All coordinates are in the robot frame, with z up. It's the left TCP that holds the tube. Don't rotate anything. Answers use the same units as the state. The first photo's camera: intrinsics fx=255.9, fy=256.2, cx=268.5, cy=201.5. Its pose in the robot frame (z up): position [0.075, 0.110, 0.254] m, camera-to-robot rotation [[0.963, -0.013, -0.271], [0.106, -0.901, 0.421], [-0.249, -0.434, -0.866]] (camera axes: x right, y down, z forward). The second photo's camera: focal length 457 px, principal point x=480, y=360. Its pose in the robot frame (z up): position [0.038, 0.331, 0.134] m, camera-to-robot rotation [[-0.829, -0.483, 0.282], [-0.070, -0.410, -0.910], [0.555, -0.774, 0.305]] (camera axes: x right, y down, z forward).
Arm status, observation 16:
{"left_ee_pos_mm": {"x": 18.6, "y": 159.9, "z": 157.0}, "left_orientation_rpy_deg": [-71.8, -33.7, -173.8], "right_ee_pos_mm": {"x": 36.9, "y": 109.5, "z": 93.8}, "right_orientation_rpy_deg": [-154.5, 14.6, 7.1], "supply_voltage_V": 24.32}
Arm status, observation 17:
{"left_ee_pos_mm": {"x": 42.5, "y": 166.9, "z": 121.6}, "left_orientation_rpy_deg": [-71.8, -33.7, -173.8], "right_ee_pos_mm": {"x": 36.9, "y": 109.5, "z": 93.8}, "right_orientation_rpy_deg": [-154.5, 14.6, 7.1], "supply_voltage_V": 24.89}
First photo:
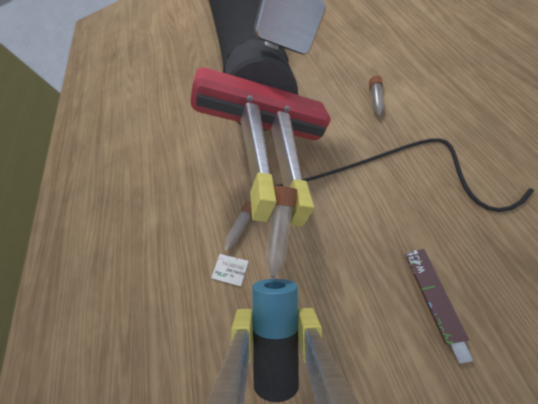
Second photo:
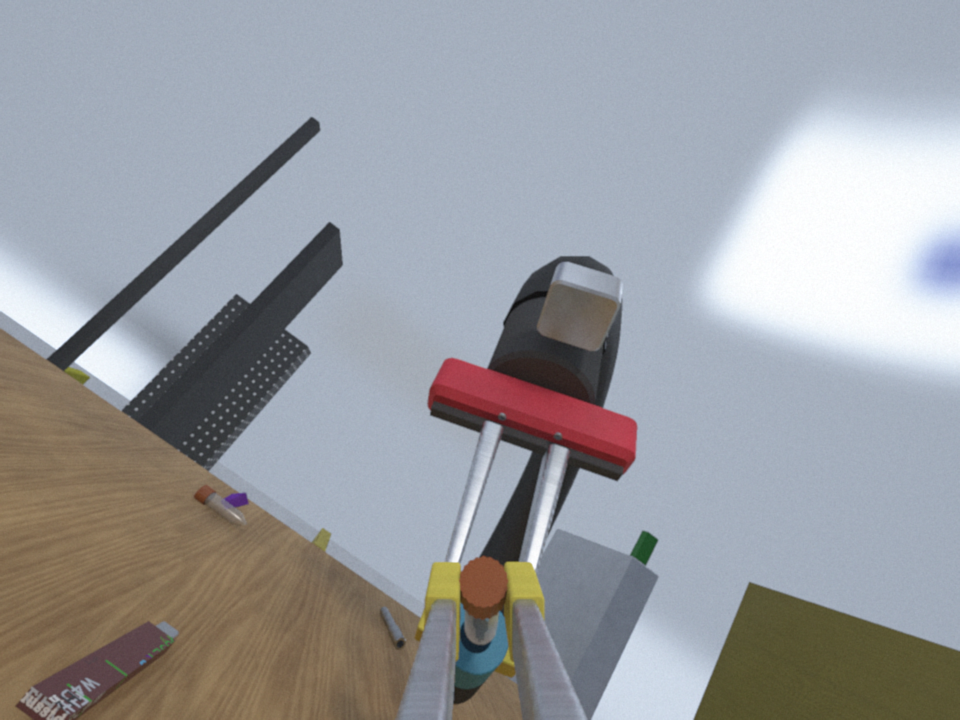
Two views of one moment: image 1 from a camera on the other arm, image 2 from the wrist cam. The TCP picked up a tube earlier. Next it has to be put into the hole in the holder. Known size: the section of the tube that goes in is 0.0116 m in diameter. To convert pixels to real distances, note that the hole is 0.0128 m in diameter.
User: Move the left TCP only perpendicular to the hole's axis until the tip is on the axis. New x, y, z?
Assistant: {"x": 43.9, "y": 166.6, "z": 122.3}
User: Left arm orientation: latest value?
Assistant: [-71.8, -33.7, -173.8]
